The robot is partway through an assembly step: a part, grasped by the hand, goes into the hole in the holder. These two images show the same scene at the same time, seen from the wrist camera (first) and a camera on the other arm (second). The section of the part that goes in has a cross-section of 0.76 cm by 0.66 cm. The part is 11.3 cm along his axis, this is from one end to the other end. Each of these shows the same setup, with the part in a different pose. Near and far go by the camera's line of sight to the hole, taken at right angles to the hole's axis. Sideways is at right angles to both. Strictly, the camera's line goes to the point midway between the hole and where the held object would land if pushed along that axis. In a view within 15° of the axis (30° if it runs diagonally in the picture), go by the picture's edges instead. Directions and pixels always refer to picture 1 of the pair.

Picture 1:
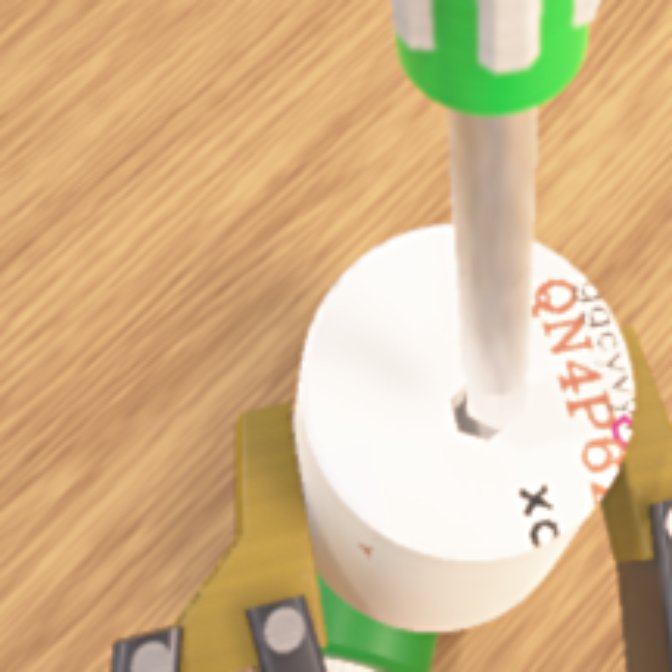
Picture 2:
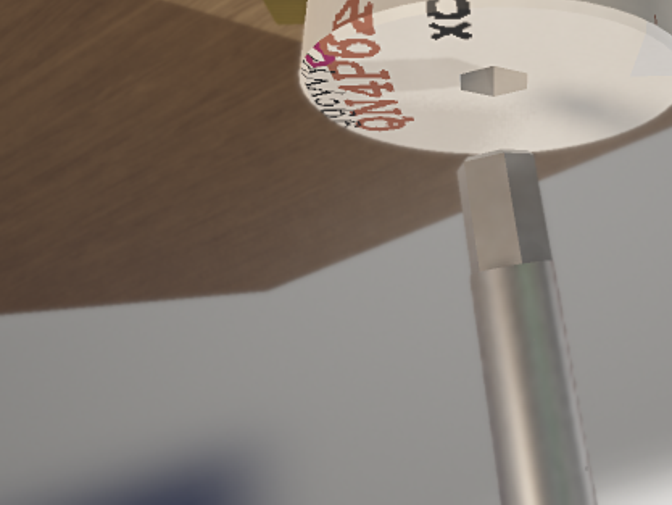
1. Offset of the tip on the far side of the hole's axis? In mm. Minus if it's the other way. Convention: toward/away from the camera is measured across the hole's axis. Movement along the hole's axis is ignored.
-1.3

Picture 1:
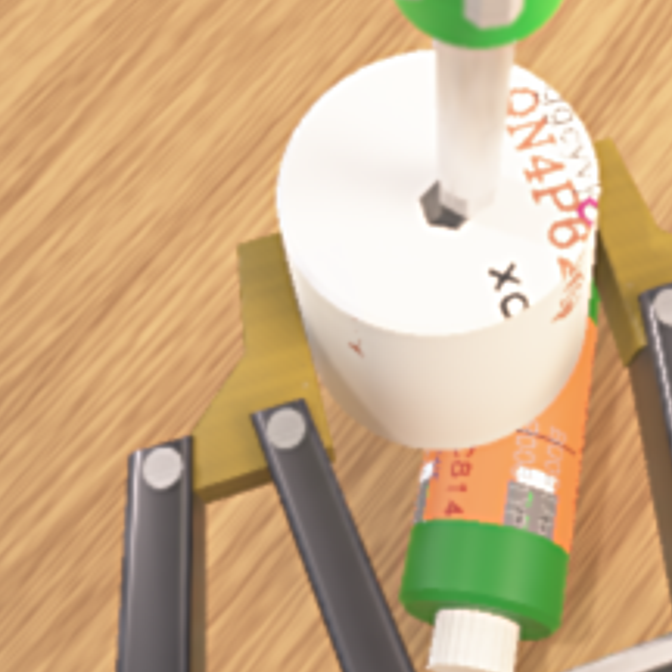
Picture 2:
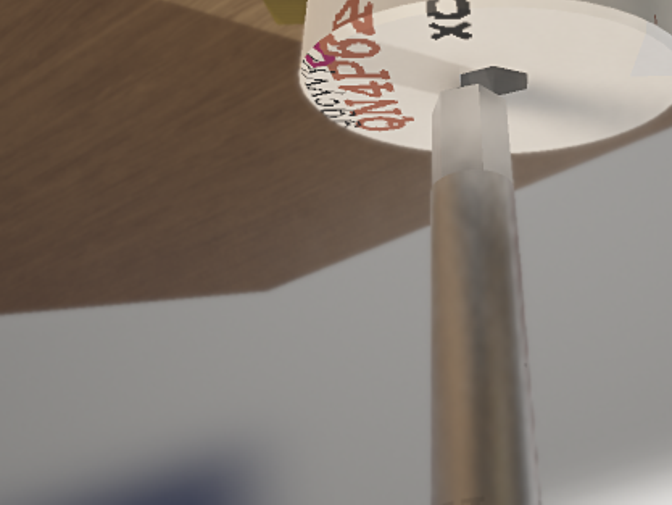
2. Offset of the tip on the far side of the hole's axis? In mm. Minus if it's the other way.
0.7
